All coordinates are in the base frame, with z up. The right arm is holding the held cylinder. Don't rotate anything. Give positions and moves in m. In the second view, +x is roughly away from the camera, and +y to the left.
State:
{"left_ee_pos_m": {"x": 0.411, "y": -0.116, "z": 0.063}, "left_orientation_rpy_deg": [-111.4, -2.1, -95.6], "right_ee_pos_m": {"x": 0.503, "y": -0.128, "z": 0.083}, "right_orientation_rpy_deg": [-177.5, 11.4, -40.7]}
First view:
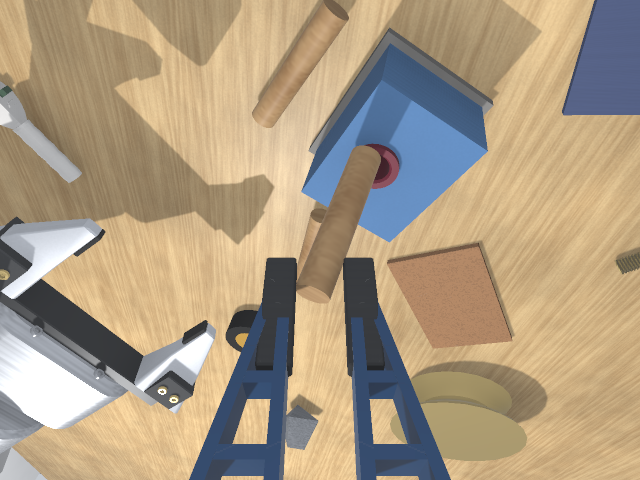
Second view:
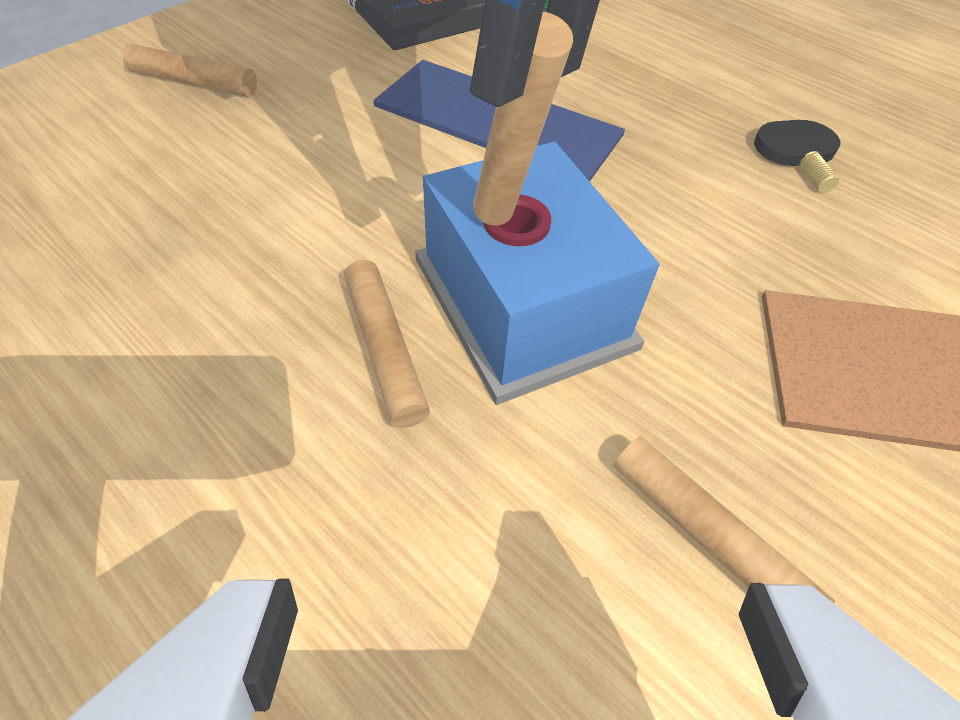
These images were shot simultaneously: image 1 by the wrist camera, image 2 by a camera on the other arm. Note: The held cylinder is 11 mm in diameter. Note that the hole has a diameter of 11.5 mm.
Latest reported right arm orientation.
[-177.5, 11.4, -40.7]

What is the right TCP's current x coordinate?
0.503

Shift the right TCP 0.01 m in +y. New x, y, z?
{"x": 0.503, "y": -0.118, "z": 0.083}

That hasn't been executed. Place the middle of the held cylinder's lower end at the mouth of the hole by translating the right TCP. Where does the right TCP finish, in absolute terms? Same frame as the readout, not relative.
{"x": 0.501, "y": -0.135, "z": 0.081}
